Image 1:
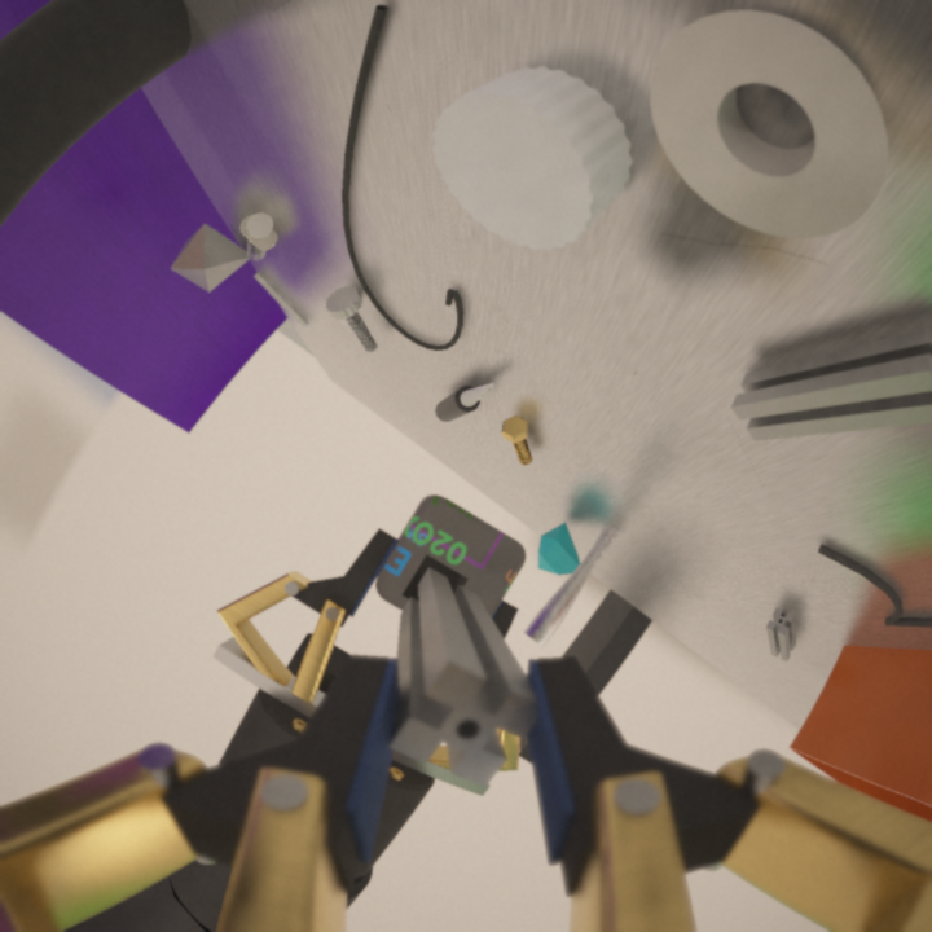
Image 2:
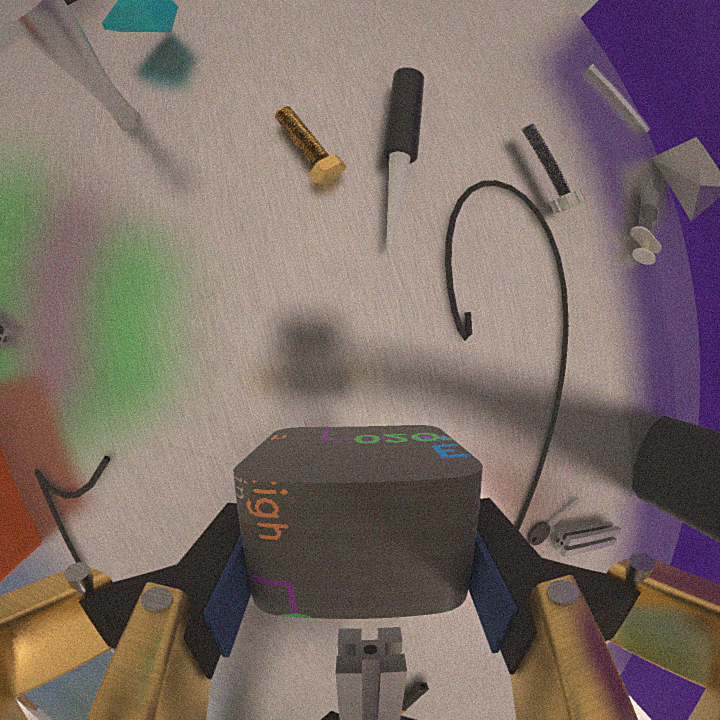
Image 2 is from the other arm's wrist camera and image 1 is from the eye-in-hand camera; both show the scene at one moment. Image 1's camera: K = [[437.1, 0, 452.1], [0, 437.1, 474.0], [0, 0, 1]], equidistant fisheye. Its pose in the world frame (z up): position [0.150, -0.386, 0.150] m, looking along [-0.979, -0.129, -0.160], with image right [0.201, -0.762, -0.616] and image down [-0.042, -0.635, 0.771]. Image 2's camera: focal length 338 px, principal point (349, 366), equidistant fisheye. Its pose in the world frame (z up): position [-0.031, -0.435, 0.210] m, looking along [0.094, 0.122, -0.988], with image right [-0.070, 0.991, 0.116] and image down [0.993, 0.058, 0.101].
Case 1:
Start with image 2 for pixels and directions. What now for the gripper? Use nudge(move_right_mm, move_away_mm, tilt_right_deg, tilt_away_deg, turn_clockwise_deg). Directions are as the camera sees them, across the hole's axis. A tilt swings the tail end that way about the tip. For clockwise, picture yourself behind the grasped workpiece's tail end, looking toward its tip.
nudge(0.0, 0.0, 0, 0, 0)

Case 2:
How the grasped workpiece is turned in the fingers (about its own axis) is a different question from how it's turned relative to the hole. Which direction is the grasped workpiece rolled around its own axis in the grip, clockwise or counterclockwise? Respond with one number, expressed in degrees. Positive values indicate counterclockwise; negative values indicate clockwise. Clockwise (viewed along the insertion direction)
-31

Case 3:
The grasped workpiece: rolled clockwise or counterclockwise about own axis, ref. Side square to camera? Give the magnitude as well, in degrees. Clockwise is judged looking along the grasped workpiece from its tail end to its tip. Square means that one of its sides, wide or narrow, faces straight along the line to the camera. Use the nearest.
clockwise, 2°

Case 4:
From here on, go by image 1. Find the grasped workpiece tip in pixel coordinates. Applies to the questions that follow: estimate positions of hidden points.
(438, 604)

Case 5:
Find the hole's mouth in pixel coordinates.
(435, 587)

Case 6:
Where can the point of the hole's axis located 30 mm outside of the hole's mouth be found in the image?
(440, 614)

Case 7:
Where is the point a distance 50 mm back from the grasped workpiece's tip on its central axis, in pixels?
(457, 685)

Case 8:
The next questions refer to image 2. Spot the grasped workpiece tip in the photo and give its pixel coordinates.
(370, 649)

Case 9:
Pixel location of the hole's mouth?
(371, 583)

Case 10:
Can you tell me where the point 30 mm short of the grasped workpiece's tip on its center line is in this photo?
(368, 709)

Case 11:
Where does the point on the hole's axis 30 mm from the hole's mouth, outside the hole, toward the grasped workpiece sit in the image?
(370, 670)

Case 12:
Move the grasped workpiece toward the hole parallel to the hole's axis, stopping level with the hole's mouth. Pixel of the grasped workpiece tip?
(371, 583)

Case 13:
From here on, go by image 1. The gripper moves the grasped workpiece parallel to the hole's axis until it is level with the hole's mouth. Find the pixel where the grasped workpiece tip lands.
(435, 587)
